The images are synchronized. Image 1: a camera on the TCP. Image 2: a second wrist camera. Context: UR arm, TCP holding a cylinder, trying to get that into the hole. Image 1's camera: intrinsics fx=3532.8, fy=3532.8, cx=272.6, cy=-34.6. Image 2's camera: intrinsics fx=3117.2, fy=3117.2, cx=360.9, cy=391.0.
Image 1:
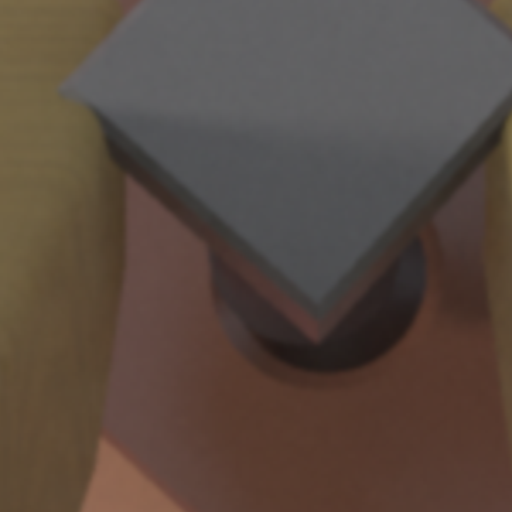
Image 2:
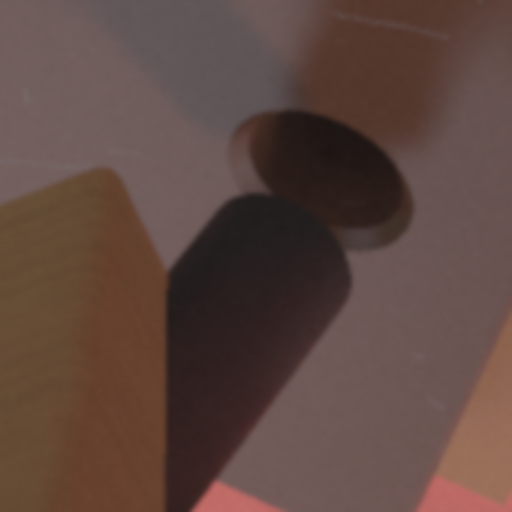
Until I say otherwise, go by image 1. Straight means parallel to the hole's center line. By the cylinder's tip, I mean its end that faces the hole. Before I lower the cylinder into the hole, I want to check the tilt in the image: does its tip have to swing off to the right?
Yes
